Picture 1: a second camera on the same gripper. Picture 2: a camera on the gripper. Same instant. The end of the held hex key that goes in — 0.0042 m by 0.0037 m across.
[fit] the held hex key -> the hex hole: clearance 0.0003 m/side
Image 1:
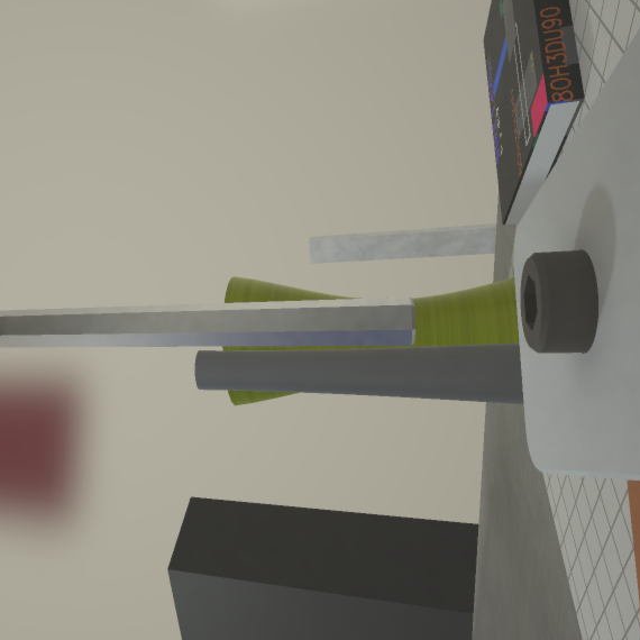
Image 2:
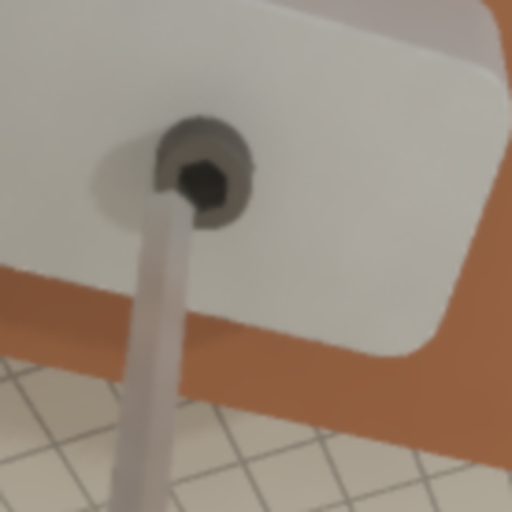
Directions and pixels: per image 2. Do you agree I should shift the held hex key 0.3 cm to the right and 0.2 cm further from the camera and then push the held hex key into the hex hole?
Yes. It's already straight, so go ahead.
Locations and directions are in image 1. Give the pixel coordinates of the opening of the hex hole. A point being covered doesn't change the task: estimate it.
(530, 302)
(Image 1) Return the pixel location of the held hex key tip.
(413, 321)
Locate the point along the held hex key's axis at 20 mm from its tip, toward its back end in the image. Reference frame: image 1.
(185, 325)
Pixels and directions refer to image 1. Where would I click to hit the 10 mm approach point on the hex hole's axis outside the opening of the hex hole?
(397, 306)
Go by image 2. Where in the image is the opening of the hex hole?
(202, 186)
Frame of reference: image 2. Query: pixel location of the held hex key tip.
(169, 212)
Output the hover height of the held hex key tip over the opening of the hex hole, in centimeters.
0.9
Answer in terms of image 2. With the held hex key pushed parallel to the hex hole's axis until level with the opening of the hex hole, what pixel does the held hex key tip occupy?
(175, 156)
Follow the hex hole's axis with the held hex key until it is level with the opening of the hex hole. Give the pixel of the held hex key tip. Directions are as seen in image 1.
(539, 318)
